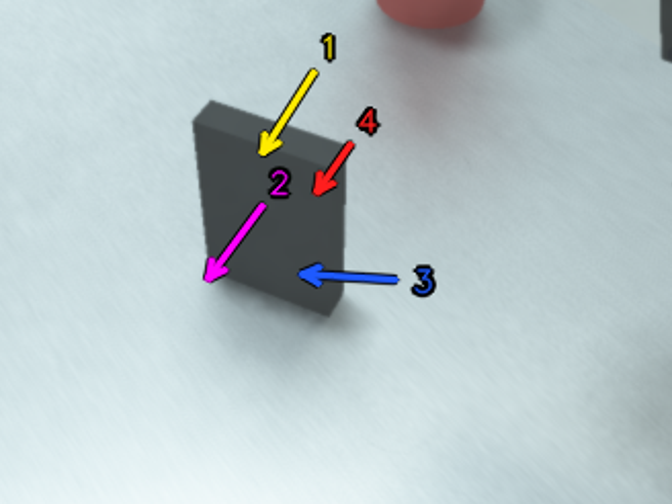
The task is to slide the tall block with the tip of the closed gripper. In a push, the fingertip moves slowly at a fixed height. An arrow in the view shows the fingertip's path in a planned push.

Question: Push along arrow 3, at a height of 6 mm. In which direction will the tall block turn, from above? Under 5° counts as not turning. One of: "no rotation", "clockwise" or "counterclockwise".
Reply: clockwise
